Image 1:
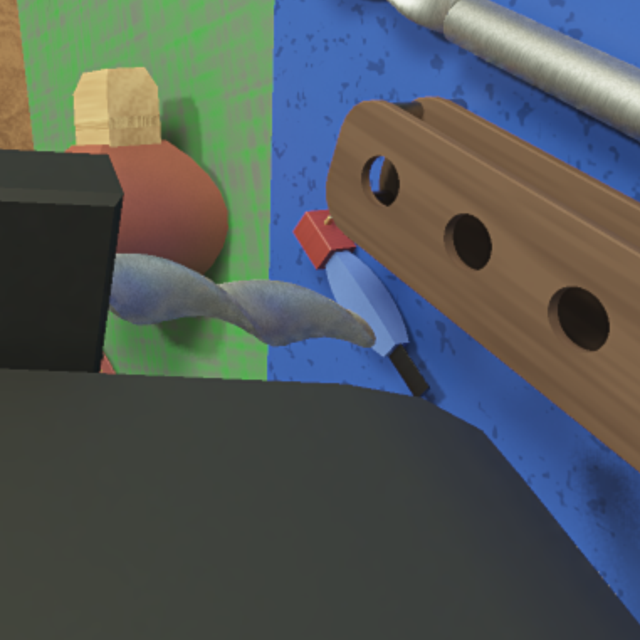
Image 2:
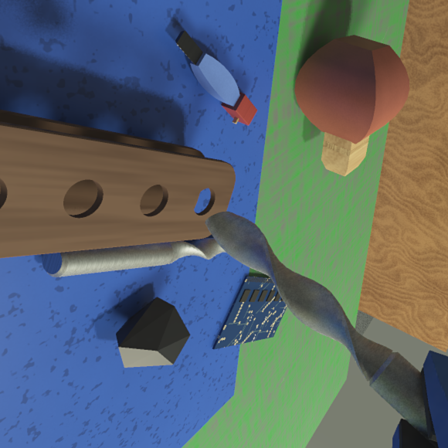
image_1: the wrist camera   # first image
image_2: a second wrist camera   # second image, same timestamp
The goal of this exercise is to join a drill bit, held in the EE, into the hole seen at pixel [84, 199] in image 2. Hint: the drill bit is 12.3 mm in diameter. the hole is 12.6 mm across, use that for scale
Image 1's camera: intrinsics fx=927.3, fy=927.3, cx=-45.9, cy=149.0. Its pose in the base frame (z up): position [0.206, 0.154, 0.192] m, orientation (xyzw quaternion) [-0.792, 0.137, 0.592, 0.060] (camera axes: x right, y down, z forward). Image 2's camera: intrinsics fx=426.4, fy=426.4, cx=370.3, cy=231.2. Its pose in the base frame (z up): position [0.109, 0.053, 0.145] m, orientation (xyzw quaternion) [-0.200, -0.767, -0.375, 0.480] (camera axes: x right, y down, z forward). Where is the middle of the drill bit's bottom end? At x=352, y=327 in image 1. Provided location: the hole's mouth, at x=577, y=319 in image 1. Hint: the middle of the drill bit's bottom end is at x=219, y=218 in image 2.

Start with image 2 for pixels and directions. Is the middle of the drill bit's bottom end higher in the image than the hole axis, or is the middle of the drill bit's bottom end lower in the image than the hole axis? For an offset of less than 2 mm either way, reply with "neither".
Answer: Higher

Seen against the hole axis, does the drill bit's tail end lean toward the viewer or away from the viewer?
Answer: Away

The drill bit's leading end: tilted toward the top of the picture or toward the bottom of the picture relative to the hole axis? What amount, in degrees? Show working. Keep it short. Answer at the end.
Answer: Leading end at x=219, y=218
50 mm back along its center line: x=336, y=325
If it were straight, that would be at x=359, y=284
The difference has a component of 47.2 px toward the bottom of the picture
At about 3.52 px/mm, that's 47.2 / 3.52 = 13.4 mm
Its tail end leans asin(13.4 / 50) = 16° that way, so its leading end points toward the top of the picture
Answer: 16 deg up

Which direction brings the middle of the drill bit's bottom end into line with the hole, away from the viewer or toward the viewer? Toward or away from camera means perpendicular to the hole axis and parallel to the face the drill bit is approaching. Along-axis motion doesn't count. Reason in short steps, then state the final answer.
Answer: Image 2: leading end at x=219, y=218, hole at x=84, y=199
Image 1: leading end at x=352, y=327, hole at x=577, y=319
Let g be the gap along the axis, d the offset away from image 2's camera, and s the offset downward in image 2
s ≈ -12.7 mm
In image 2 it looks 32.9 mm out along the axis: 0.68 g + 0.73 d + 0.04 s = 32.9
In image 1 it looks -5.1 mm across the axis (down is positive): -0.9 d - 0.44 s = -5.1
Solving: g = 36.4 mm, d = 11.9 mm
Answer: Toward
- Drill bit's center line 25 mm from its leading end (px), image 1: x=254, y=309
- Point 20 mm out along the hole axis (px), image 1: x=494, y=332
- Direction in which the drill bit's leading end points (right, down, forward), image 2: [-0.75, -0.63, 0.18]
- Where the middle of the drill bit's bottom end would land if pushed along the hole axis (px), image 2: x=133, y=177
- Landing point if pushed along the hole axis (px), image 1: x=498, y=305

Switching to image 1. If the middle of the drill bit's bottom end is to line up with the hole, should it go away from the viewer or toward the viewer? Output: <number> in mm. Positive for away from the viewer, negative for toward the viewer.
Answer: -16.7
